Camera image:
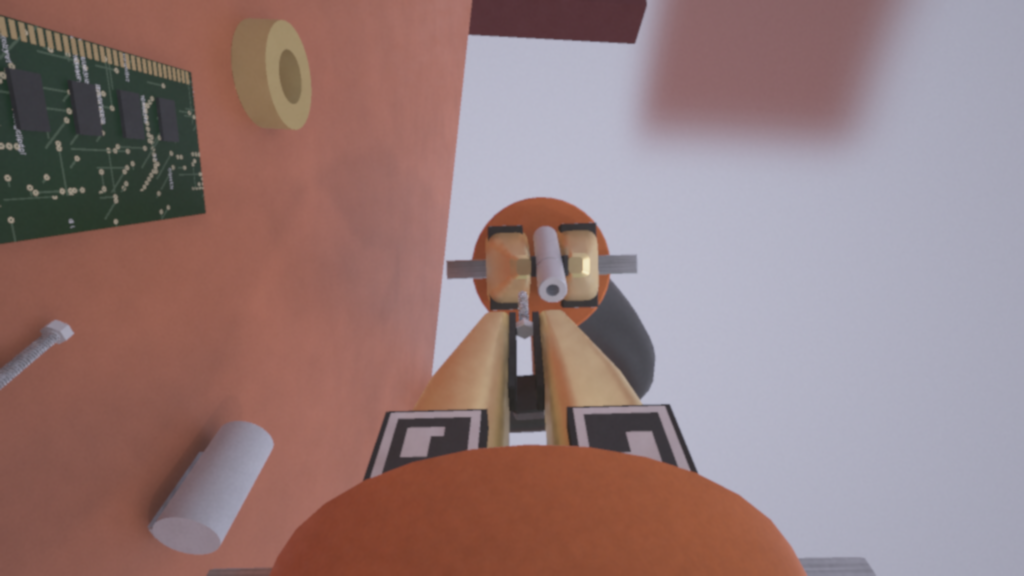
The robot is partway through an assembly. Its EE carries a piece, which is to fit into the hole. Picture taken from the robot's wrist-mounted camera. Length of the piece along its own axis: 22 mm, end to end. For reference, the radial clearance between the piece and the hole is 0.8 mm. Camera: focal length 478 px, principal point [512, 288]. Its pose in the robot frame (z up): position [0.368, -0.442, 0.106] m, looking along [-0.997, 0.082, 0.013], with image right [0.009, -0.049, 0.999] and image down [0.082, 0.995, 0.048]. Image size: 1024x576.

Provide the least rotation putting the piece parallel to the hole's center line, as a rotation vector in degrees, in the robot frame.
[0, 0, 2]
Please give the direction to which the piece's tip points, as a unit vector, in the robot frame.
[-0.93, -0.37, -0.01]
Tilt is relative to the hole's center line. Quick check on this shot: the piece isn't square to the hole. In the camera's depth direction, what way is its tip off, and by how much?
Away from the camera, 2°
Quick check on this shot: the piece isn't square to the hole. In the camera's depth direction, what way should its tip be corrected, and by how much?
Toward the camera, 2°
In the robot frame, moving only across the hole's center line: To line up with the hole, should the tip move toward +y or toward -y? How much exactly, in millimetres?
1.3 mm +y
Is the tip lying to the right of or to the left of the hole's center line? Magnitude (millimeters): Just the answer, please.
9.9 mm left
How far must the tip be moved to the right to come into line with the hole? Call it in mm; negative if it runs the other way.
9.9
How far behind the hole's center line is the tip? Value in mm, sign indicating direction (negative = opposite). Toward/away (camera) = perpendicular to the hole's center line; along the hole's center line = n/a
-2.9
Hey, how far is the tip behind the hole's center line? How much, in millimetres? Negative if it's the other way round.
-2.9
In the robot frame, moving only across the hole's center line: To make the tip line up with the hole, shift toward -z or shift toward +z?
+z
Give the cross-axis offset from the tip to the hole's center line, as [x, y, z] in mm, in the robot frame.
[-0.6, 1.3, 10.2]
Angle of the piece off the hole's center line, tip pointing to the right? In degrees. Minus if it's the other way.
-1
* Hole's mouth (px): [552, 290]
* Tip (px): [522, 295]
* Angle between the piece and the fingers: 2°
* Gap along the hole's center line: 6.6 mm
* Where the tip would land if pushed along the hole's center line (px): [522, 285]
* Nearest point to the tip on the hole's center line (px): [554, 300]
